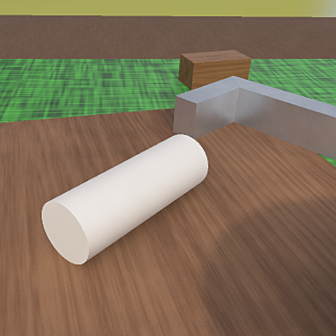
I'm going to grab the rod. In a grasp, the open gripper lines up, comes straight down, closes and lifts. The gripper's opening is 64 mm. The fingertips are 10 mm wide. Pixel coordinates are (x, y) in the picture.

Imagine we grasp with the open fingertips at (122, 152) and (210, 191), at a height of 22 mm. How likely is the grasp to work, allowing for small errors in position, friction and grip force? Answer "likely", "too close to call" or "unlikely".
too close to call
